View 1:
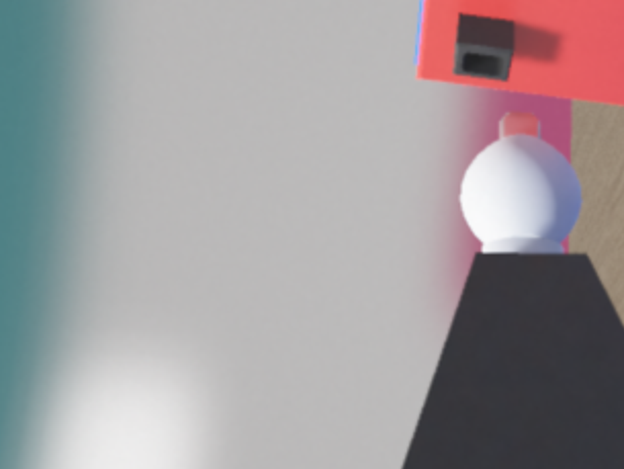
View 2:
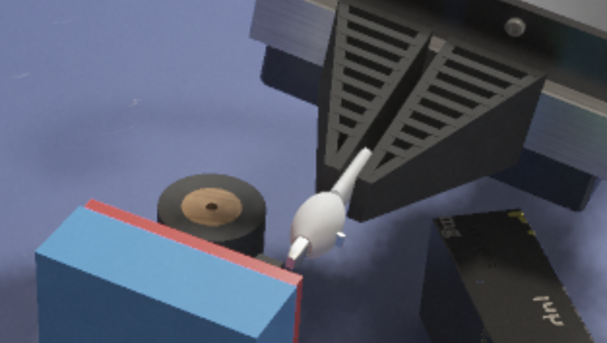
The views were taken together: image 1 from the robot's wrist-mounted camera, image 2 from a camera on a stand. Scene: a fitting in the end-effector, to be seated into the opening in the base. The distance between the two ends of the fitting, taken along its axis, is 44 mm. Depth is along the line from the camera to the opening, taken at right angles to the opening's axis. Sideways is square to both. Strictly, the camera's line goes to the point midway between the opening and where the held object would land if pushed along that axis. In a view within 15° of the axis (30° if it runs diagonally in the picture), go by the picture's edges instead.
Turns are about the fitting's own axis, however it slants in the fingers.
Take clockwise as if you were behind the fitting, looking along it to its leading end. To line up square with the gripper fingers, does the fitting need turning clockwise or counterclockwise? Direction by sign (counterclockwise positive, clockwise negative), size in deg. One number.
0
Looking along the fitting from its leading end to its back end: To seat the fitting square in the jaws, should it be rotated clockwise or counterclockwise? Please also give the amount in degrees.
0°
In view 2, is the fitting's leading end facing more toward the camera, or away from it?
Toward
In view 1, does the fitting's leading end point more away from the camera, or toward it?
Away
